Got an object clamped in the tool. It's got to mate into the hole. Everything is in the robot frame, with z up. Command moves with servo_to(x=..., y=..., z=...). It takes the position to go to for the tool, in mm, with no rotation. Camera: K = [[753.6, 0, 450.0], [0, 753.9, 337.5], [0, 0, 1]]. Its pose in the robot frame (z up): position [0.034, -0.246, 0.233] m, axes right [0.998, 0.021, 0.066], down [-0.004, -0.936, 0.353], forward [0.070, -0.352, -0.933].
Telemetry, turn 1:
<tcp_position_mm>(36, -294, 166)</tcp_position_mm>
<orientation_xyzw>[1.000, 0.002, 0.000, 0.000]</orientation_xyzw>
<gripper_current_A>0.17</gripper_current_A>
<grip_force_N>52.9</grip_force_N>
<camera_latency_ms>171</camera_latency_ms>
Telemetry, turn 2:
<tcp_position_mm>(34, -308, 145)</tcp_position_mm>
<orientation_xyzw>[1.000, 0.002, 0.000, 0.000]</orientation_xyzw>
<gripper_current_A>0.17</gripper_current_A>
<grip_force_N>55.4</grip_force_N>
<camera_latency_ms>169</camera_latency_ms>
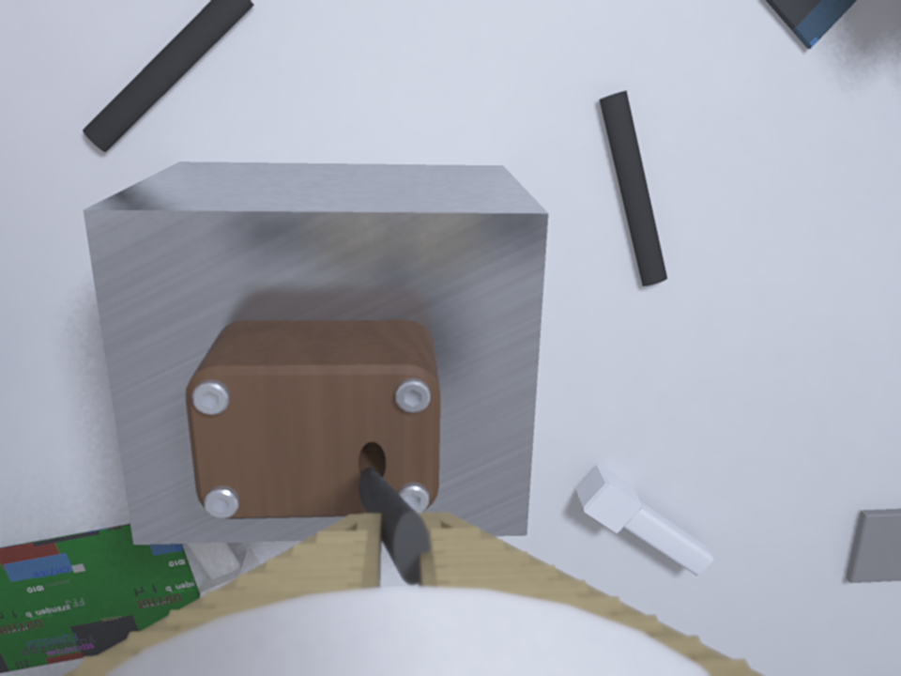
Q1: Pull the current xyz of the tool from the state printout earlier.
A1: (34, -308, 145)
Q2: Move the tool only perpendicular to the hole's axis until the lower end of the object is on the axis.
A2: servo_to(x=34, y=-304, z=145)
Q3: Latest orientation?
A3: [1.000, 0.002, 0.000, 0.000]
